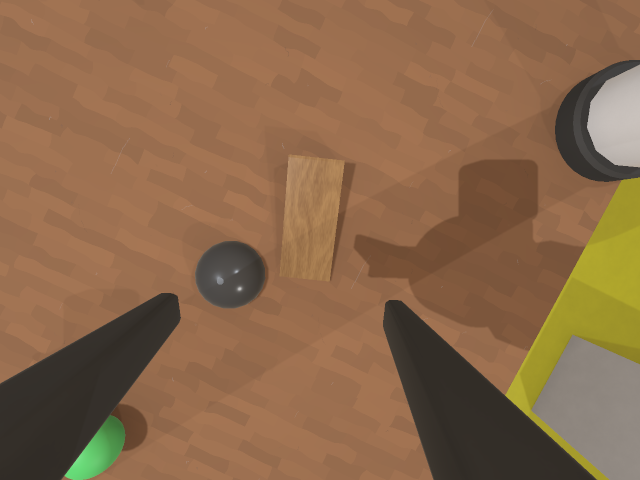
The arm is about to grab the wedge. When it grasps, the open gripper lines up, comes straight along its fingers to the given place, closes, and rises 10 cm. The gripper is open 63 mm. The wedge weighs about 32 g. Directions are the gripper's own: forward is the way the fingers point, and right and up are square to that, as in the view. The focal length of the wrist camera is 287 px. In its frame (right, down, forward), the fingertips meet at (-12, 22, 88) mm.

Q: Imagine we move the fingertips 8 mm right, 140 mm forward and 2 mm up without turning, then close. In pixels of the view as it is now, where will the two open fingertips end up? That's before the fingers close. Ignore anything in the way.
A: (273, 206) and (355, 209)

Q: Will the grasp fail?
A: Yes.

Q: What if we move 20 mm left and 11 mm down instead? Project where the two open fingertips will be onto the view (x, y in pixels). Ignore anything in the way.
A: (119, 335) and (317, 341)

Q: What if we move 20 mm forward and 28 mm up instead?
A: (196, 205) and (380, 212)
